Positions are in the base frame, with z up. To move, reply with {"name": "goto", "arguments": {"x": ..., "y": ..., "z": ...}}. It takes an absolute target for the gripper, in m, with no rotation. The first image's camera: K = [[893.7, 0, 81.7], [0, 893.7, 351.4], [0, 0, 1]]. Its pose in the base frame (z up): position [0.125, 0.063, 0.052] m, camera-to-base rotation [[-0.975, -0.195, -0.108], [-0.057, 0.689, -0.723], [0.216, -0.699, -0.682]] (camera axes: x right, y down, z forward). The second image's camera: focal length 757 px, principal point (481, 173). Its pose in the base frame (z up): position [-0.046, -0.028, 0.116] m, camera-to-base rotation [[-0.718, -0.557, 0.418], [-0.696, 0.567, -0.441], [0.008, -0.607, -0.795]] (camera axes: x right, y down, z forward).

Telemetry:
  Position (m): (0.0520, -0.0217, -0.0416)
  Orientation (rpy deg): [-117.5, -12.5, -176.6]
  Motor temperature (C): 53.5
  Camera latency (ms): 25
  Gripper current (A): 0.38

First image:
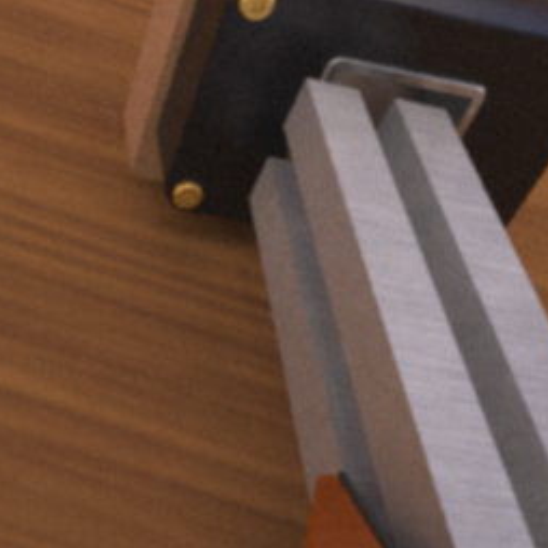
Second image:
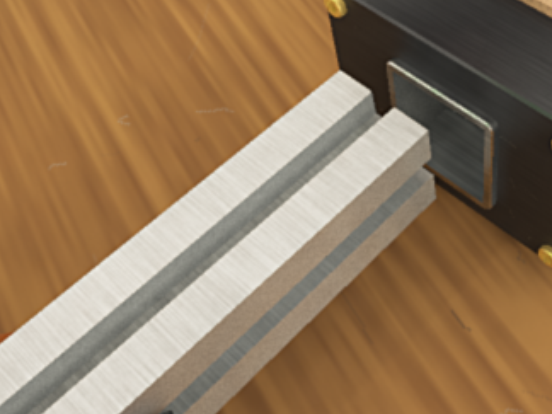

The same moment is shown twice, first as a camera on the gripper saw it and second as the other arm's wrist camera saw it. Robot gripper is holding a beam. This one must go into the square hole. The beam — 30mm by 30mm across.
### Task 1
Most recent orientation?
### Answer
[-117.5, -12.5, -176.6]
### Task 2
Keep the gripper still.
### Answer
{"name": "goto", "arguments": {"x": 0.0520, "y": -0.0217, "z": -0.0416}}
